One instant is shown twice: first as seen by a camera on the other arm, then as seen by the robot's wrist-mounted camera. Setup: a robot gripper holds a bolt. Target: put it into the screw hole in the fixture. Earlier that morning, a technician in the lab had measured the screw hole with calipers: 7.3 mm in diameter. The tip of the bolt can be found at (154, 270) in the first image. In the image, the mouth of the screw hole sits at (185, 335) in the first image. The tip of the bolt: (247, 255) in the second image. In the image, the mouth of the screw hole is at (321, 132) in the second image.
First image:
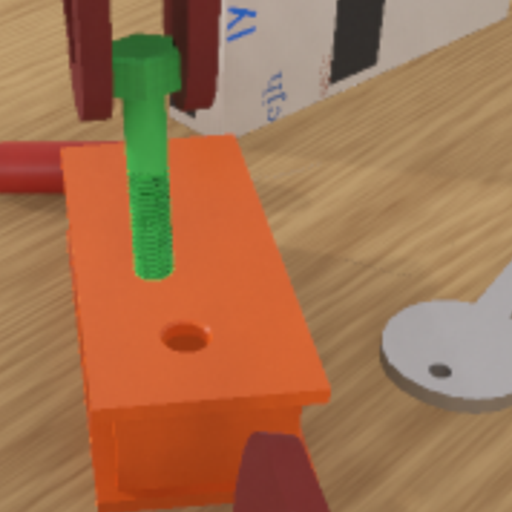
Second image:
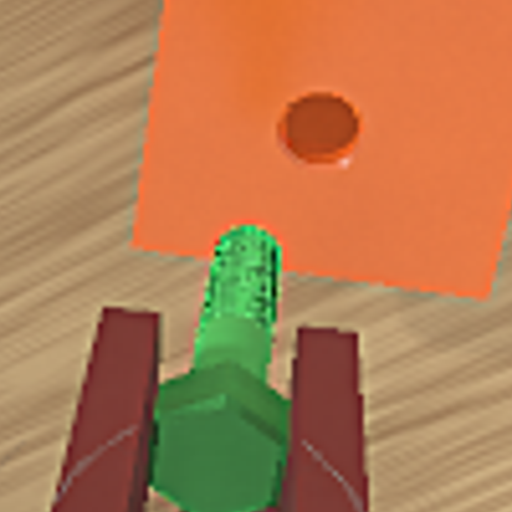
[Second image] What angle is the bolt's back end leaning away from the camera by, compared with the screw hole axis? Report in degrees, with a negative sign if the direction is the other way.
-4
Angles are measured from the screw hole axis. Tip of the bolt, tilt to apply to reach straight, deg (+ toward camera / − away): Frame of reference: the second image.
4°
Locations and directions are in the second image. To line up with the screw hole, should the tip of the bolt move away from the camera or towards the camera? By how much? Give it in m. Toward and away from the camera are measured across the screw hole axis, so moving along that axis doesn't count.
Towards, 0.0042 m
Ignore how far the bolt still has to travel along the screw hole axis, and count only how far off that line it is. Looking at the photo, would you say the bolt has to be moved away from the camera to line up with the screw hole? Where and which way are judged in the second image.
No
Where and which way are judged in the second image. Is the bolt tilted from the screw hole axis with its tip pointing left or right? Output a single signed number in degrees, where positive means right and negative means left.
2
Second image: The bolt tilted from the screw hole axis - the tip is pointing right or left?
Right
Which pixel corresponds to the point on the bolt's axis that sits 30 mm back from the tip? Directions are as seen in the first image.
(142, 78)
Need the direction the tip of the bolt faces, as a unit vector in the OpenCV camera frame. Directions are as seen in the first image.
[0.09, 0.83, 0.55]
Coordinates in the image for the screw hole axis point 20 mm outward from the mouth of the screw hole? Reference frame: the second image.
(321, 231)
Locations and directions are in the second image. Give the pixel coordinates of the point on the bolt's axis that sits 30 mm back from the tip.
(220, 432)
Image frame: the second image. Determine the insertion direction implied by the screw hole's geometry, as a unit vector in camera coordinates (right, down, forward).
[-0.01, -0.43, 0.90]
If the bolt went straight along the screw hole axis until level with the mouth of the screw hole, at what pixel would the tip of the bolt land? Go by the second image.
(255, 170)
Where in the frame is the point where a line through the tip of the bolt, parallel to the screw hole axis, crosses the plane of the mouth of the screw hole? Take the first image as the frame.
(155, 358)
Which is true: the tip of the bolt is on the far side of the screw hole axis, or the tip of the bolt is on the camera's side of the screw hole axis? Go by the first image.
Camera's side
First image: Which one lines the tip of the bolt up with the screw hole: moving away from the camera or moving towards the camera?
Away
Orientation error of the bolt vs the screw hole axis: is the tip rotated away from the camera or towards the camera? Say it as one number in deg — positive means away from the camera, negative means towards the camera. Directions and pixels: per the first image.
-4
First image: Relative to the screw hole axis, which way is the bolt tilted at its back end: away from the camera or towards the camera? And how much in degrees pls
Away, 4°
